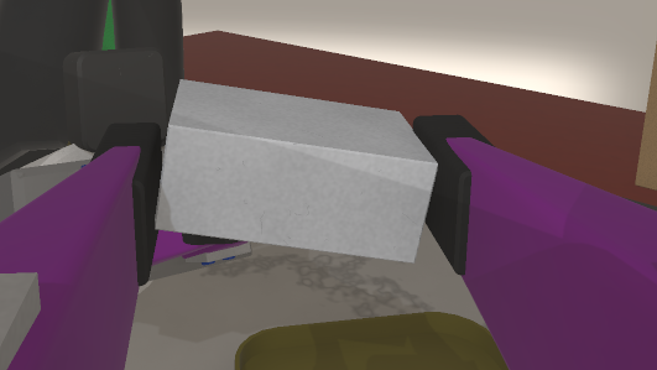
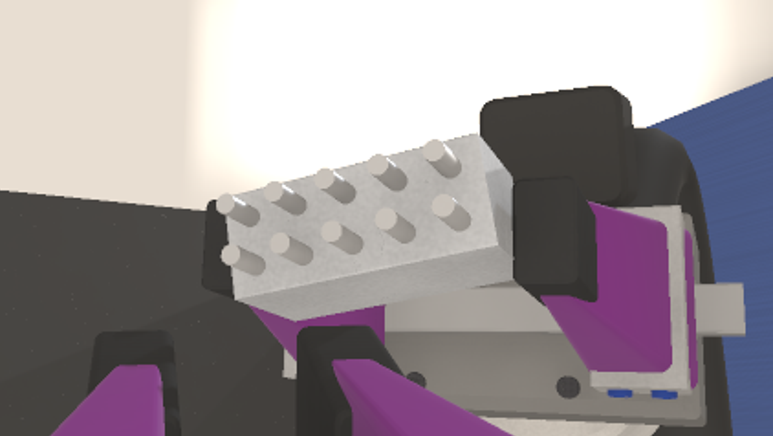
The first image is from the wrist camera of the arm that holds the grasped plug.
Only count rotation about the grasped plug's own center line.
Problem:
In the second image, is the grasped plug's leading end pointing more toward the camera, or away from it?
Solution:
Toward
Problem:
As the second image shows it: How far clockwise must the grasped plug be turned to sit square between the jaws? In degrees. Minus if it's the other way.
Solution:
10
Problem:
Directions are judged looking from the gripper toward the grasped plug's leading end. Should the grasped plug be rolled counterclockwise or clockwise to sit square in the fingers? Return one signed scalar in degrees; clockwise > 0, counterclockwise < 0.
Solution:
-10
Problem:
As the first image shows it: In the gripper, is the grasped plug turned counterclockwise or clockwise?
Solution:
Clockwise
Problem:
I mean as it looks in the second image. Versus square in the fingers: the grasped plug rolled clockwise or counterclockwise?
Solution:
Counterclockwise
